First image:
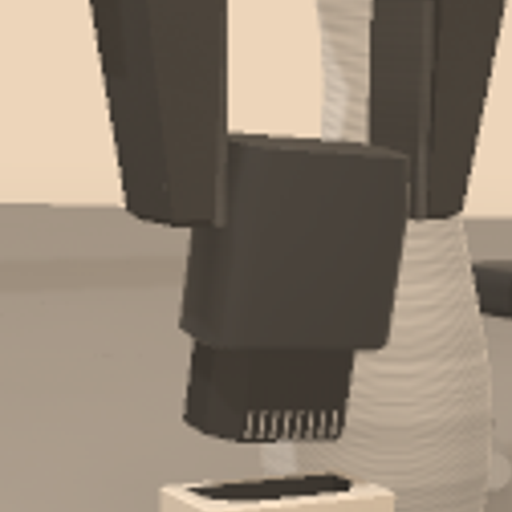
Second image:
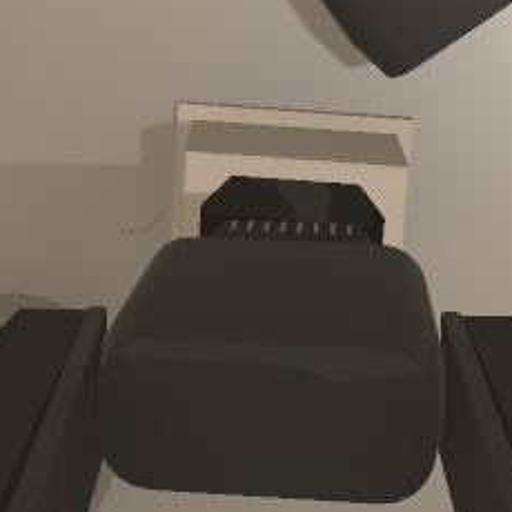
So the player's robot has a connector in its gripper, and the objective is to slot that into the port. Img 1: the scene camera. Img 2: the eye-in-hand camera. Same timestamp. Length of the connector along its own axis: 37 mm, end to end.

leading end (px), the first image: (271, 431)
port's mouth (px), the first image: (278, 488)
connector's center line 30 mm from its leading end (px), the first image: (304, 200)
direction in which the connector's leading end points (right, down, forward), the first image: [-0.15, 0.95, 0.27]
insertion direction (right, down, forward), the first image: [-0.03, 0.98, 0.22]
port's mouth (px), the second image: (292, 220)
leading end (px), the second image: (292, 262)
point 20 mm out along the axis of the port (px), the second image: (295, 299)
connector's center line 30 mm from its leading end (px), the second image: (271, 380)
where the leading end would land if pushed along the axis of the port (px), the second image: (291, 236)
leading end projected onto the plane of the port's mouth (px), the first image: (270, 485)

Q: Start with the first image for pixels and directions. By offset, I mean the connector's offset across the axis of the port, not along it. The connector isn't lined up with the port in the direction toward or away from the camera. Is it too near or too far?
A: Too far

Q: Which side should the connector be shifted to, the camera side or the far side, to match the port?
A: The camera side, 1.8 mm.

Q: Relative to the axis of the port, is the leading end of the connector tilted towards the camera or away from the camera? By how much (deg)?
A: away, 4°

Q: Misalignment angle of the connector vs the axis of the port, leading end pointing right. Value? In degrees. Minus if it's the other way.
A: -7

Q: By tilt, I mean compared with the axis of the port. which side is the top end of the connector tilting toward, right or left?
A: right

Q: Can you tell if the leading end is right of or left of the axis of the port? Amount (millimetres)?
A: left, 1.0 mm

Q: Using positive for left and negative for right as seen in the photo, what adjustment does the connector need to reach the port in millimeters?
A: -1.0 mm

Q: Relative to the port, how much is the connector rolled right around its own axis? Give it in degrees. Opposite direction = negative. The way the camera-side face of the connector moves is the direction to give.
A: 4

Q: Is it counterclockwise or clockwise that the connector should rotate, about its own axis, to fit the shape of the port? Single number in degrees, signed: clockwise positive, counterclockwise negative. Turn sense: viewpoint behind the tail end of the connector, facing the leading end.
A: 4

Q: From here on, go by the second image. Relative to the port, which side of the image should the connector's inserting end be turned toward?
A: Left

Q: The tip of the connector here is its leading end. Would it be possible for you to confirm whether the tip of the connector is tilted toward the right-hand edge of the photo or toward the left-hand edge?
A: It is tilted toward the right-hand edge.
